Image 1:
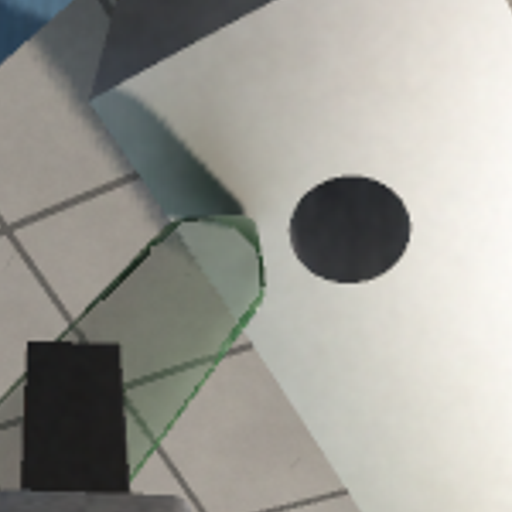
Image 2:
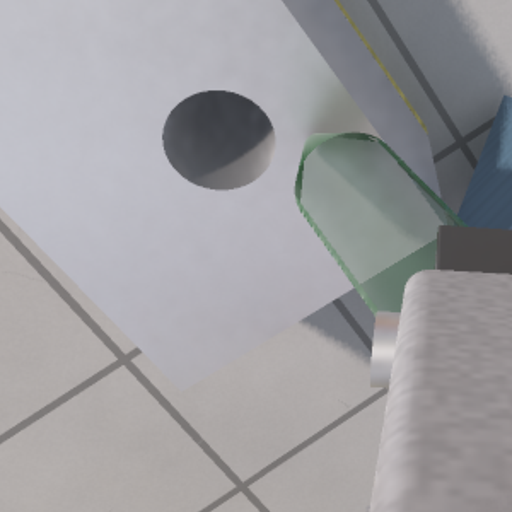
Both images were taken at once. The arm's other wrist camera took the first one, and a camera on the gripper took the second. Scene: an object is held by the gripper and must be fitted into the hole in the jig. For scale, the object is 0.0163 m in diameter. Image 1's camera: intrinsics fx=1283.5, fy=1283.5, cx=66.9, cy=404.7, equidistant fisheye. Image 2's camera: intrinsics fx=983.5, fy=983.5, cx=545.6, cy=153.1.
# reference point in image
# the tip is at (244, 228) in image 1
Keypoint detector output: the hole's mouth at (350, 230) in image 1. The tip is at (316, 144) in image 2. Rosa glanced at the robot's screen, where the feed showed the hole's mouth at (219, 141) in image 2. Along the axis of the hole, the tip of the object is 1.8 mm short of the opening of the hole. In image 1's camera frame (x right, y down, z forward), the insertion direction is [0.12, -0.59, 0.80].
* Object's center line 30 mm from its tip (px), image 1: (160, 328)
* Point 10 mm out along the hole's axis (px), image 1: (355, 266)
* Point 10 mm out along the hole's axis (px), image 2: (212, 166)
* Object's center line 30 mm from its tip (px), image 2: (386, 228)
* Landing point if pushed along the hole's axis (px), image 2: (316, 140)
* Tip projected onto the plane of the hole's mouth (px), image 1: (244, 222)
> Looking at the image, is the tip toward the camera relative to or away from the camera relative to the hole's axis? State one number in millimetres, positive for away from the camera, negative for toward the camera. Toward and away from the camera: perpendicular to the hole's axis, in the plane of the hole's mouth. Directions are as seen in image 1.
-2.4
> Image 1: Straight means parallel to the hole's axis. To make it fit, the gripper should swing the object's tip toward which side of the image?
Left
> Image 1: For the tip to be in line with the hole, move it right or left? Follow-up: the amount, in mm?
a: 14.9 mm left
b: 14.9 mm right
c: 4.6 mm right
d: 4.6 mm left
b
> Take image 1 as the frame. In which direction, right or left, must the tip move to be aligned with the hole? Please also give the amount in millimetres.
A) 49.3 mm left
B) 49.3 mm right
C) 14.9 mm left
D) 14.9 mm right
D
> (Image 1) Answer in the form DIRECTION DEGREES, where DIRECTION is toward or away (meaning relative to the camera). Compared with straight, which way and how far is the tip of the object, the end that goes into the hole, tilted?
away 5
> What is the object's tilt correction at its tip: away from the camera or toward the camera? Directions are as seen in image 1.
The tip needs 5° toward the camera.
